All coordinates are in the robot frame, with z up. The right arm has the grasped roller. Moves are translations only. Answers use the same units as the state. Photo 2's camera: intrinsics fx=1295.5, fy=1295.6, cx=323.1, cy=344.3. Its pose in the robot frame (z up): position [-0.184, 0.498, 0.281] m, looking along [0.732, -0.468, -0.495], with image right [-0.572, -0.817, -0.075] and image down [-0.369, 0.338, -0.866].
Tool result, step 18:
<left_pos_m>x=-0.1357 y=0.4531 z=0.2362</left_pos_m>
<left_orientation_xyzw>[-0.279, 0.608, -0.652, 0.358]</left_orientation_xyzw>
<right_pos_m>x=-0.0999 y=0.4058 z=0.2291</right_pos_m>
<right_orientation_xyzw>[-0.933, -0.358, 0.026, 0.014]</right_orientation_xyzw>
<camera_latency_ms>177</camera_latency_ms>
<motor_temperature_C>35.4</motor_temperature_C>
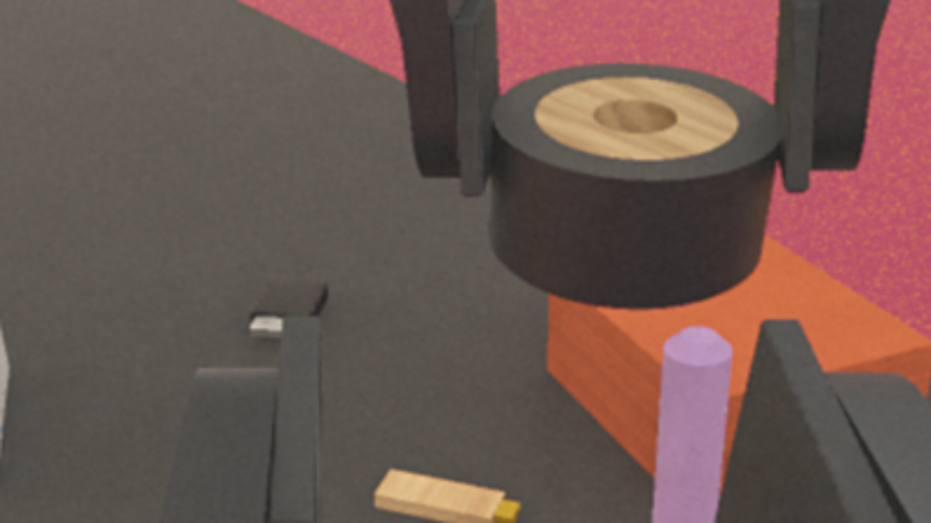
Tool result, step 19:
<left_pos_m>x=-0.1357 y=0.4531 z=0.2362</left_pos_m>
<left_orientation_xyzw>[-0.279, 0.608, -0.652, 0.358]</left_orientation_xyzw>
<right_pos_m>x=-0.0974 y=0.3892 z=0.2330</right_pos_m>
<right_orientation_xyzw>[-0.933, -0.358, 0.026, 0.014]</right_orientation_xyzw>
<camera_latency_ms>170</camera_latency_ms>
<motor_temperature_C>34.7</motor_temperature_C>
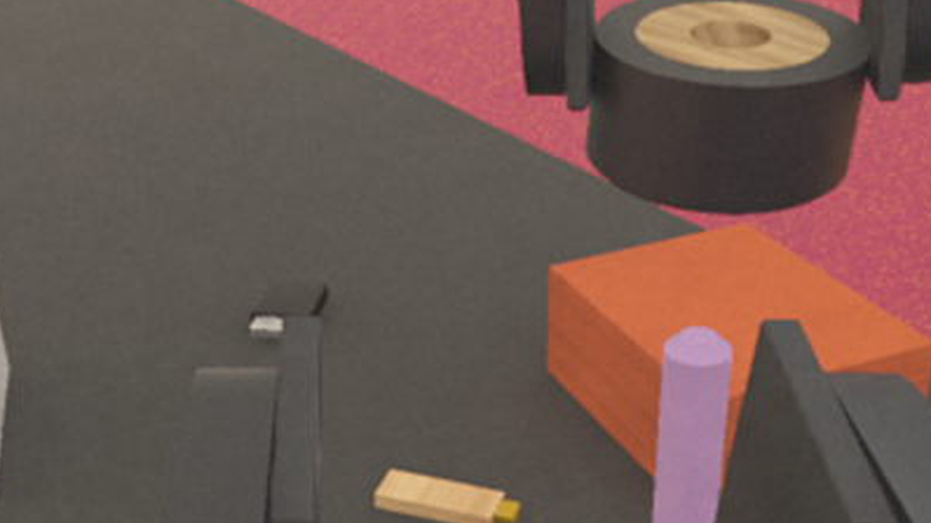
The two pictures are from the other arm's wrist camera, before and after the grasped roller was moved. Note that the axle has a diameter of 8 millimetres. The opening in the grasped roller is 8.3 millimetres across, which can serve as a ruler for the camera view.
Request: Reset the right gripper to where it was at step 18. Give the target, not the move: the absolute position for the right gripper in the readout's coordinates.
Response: x=-0.0999 y=0.4058 z=0.2291
